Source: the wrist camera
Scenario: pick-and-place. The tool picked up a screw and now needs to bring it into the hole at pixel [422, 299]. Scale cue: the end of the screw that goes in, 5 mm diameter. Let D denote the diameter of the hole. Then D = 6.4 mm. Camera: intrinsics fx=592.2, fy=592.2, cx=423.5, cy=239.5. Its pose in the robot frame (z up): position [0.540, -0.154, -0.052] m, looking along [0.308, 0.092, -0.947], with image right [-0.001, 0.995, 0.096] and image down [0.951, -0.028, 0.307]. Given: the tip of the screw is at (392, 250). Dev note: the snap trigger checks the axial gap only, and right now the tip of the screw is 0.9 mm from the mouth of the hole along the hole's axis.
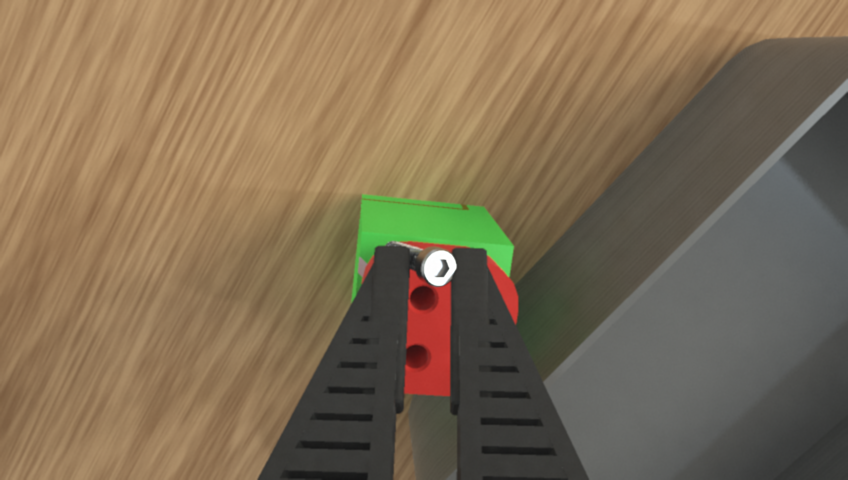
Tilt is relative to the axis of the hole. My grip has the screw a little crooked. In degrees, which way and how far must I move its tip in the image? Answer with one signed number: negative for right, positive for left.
-19°
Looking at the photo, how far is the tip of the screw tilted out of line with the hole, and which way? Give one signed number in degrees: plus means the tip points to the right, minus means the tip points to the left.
-19°
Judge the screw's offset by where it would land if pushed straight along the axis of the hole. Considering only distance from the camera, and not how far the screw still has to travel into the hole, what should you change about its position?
Move it farther from the camera
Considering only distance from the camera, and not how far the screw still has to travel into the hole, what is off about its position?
It is too close to the camera
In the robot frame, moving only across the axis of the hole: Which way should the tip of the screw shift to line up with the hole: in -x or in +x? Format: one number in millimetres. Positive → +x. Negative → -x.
12
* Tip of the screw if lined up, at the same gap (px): (423, 300)
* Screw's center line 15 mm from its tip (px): (418, 260)
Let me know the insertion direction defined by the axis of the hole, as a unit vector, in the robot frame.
[0.11, -0.01, -0.99]
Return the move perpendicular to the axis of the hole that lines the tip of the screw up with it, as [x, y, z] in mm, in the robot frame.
[12.4, 7.3, 1.3]
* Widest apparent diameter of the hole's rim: 26 px
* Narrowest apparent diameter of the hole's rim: 25 px
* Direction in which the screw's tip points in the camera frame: [-0.42, -0.12, 0.90]
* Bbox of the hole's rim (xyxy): [409, 286, 435, 311]
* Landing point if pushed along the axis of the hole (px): (392, 250)
